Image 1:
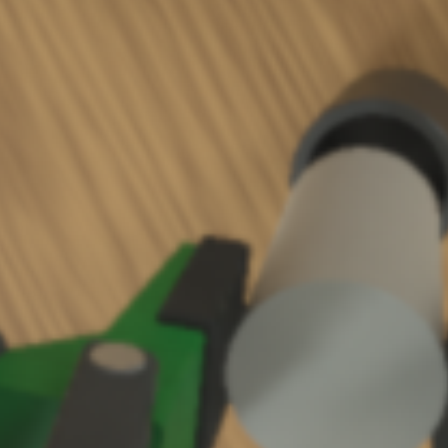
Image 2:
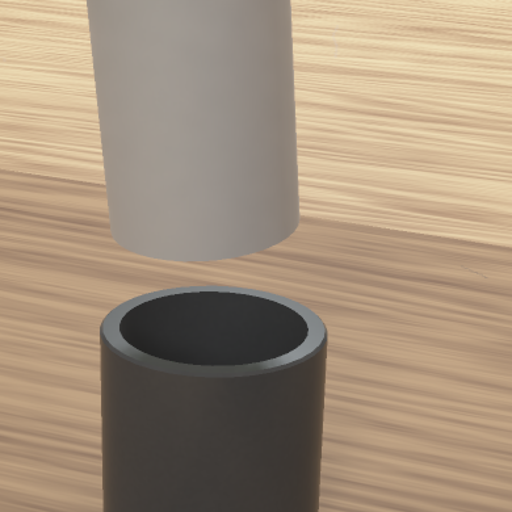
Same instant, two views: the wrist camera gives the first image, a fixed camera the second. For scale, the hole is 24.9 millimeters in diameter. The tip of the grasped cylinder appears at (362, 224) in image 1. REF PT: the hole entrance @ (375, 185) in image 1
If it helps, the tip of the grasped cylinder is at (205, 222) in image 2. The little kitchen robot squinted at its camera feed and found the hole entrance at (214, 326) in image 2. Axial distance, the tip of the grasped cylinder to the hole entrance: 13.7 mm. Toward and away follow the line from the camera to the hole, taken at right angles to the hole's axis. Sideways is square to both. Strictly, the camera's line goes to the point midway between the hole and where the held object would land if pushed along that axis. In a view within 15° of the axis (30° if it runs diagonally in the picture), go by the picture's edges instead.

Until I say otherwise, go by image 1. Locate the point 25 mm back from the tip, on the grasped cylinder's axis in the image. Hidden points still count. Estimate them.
(352, 284)
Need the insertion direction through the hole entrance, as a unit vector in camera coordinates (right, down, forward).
[0.15, -0.24, 0.96]
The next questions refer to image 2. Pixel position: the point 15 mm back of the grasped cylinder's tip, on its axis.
(196, 109)
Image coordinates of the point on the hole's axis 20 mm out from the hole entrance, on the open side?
(216, 180)
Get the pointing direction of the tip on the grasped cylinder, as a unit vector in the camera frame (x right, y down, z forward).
[0.05, 0.85, 0.52]
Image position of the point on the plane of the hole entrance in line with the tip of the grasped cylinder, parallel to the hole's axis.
(203, 321)
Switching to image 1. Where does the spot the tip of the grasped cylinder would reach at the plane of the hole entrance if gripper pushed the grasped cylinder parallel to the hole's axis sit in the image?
(374, 198)
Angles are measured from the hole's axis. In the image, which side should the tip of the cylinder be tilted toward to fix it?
Right
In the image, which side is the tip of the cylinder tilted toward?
Left
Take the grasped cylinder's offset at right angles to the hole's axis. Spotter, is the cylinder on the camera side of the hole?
No
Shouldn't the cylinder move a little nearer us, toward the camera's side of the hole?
Yes
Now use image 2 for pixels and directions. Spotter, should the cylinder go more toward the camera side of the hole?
Yes
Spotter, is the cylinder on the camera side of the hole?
No
